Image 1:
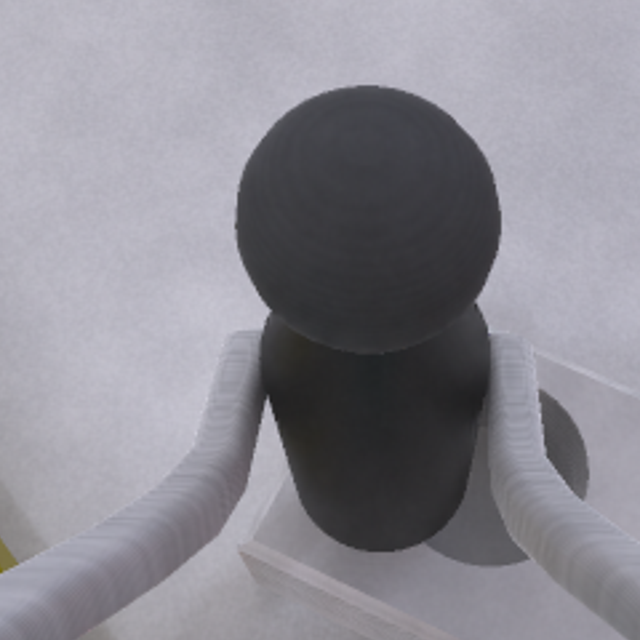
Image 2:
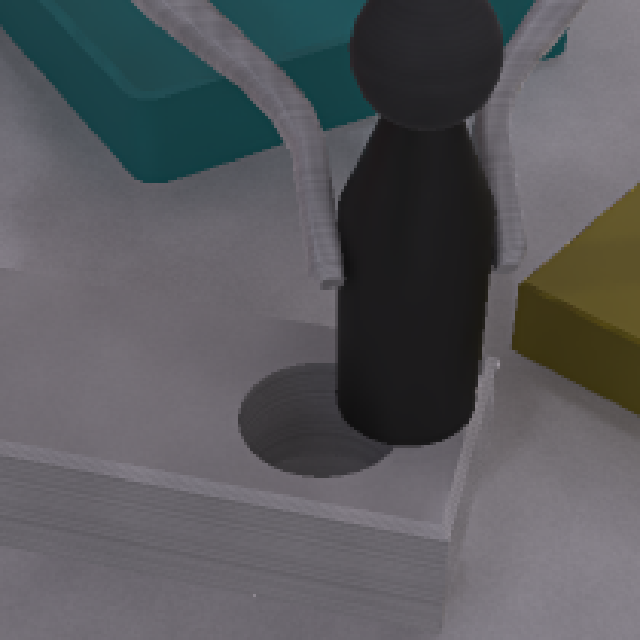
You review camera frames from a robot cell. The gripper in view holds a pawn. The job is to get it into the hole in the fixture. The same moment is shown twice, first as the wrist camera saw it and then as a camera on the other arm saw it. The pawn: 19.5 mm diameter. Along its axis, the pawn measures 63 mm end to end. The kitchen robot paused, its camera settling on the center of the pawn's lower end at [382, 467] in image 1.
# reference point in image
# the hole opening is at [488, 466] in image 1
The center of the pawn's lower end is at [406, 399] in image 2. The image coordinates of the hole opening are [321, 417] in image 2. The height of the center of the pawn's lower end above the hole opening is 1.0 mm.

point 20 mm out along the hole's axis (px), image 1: [503, 403]
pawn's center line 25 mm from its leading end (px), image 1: [377, 384]
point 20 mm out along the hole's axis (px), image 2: [322, 305]
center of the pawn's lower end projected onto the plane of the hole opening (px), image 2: [405, 404]
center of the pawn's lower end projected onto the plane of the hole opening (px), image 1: [382, 470]

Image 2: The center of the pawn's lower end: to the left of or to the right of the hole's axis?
right

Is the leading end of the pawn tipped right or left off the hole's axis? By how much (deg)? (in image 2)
0 degrees

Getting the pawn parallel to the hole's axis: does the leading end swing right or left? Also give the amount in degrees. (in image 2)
0 degrees

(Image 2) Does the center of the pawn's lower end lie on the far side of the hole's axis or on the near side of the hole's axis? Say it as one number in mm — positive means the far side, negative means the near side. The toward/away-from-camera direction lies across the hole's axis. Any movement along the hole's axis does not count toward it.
3.2

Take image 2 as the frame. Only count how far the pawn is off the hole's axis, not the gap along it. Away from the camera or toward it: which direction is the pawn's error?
Away from the camera.

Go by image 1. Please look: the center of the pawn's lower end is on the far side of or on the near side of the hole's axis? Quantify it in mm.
near side, 1.6 mm
